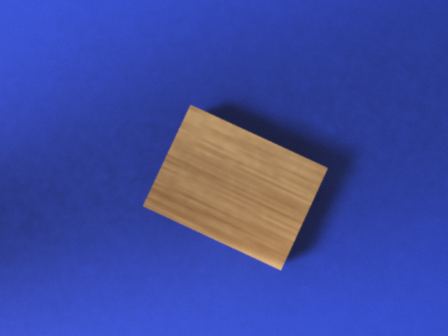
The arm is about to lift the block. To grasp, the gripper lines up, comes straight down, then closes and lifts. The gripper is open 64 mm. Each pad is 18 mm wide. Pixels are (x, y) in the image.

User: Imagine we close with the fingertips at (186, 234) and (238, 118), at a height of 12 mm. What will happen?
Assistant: It's held firmly, and lifts cleanly.
